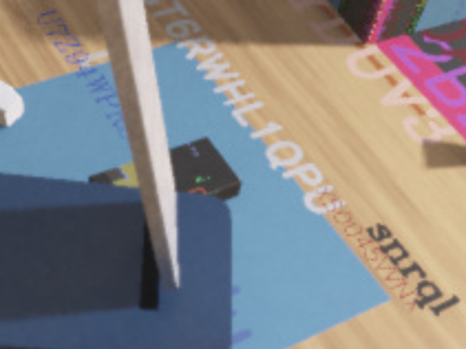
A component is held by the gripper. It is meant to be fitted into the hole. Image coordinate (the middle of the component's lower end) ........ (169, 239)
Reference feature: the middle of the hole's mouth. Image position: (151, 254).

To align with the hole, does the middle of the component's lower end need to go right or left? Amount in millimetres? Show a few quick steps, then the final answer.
Tip at (169, 239), hole at (151, 254)
Gap along the axis ≈ 3.1 mm
Pushed straight in, it lands at (168, 248)
Its miss has a component of 16.2 px right
Scale that way ≈ 3.8 px/mm
Offset = 16.2 / 3.8 = 4.3 mm
Final answer: 4.3 mm left
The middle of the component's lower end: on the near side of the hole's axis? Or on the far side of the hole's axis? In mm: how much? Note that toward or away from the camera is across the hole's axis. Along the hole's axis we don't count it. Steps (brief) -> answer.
Tip at (169, 239), hole at (151, 254)
Gap along the axis ≈ 3.1 mm
Pushed straight in, it lands at (168, 248)
Its miss has a component of 8.1 px to the far side
Scale that way ≈ 3.0 px/mm
Offset = 8.1 / 3.0 = 2.7 mm
Final answer: 2.7 mm to the far side
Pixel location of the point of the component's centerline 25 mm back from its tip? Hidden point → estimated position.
(152, 149)
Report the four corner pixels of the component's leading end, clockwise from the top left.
(162, 192), (175, 190), (178, 291), (164, 293)
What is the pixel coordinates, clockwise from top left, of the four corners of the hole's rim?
(145, 202), (163, 204), (158, 311), (139, 309)
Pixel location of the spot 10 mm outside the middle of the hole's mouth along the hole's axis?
(154, 224)
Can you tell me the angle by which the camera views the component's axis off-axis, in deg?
47
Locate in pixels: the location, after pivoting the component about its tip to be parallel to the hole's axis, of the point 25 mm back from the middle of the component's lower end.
(182, 150)
